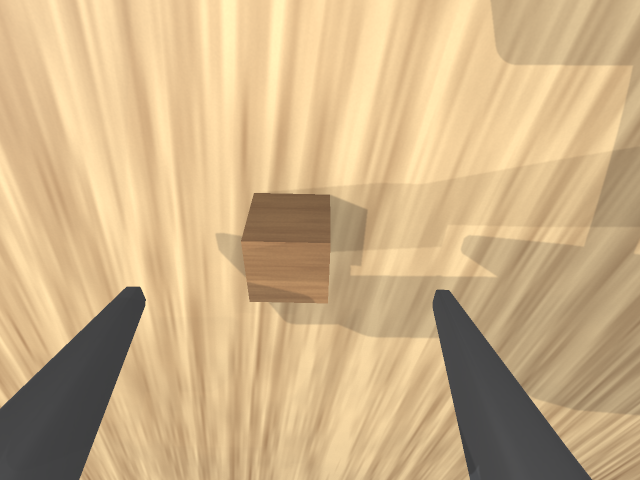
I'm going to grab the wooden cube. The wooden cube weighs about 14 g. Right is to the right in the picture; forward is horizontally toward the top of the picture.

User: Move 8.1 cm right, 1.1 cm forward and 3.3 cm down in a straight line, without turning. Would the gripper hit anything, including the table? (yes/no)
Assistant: yes
